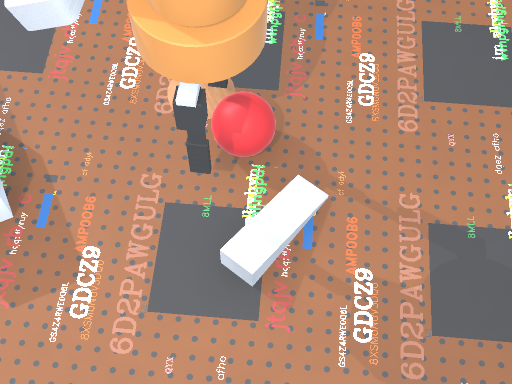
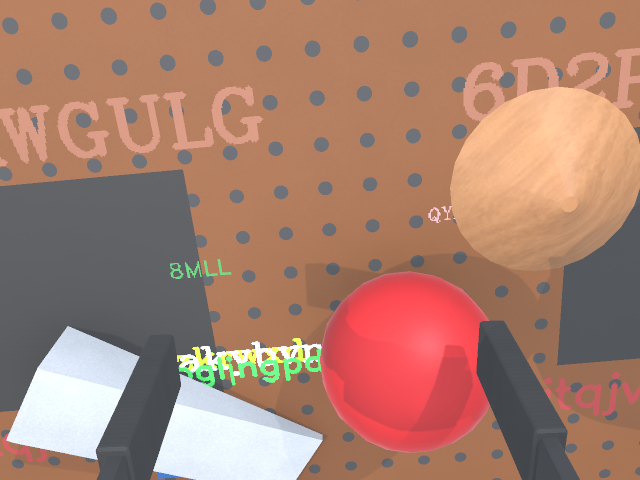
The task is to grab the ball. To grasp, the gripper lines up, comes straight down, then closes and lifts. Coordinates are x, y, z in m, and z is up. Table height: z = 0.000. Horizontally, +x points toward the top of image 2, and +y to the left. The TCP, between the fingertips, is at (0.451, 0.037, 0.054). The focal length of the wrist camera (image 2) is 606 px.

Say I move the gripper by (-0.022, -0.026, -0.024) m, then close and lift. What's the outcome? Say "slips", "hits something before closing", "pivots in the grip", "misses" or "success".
success

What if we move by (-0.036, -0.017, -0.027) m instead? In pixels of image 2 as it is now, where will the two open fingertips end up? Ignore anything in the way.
(263, 411) and (499, 402)

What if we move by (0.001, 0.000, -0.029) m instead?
(198, 299) and (451, 288)
